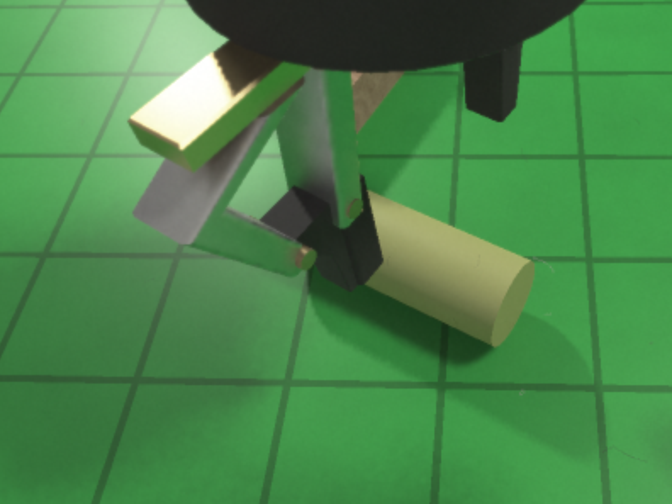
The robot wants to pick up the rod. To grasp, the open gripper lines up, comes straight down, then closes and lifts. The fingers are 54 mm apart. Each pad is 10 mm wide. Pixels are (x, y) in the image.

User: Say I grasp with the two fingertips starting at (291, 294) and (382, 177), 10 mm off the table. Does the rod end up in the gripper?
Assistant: Yes
